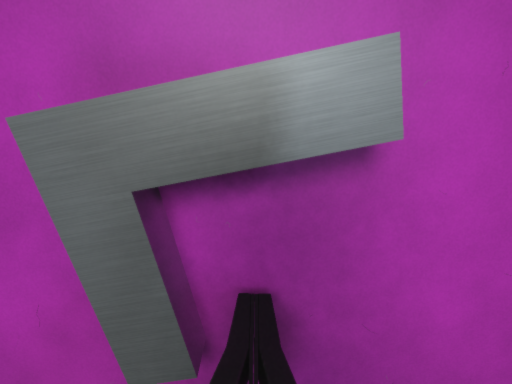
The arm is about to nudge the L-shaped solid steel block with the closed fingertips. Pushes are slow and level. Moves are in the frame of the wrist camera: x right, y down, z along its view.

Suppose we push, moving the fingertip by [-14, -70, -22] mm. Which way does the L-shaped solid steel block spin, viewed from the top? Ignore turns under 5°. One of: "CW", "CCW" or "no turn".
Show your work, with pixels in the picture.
The push goes from [254, 307] to [209, 106].
In the picture, it goes mostly up.
The center of mass is at [179, 199]. Projected to the push's height, it's at [183, 194].
The push's line passes right of the center of mass.
Pushing up, right of the center of mass, turns it counterclockwise.
Answer: CCW
